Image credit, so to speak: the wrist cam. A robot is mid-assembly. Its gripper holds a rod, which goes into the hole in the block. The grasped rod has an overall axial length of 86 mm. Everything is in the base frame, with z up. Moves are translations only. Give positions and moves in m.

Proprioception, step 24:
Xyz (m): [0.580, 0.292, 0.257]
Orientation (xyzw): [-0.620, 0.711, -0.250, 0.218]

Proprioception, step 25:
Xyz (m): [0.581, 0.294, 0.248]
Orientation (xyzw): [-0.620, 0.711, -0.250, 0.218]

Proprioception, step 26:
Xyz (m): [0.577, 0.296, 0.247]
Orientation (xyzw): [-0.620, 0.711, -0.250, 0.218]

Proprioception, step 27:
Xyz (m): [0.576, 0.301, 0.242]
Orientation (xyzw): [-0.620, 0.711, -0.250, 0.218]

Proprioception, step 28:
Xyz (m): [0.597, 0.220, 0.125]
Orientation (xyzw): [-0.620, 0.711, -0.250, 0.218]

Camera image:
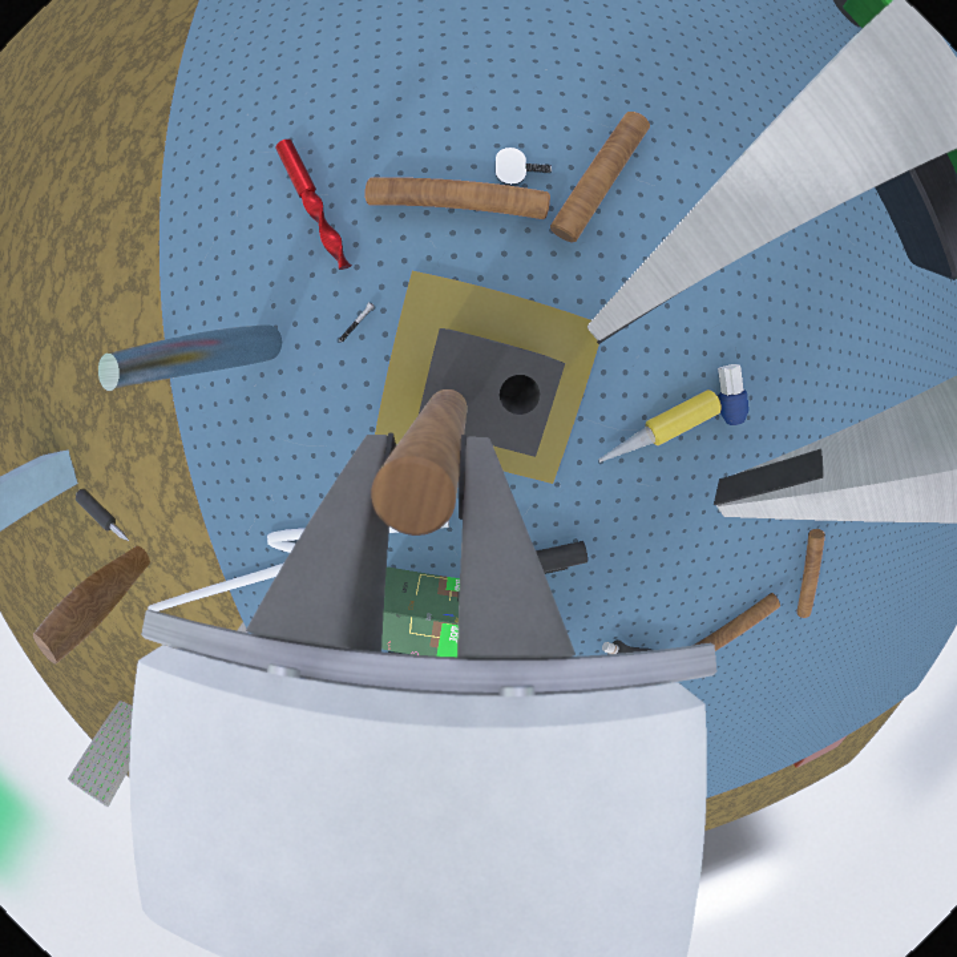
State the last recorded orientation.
[-0.620, 0.711, -0.250, 0.218]
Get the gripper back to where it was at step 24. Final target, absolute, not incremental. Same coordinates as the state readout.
[0.580, 0.292, 0.257]
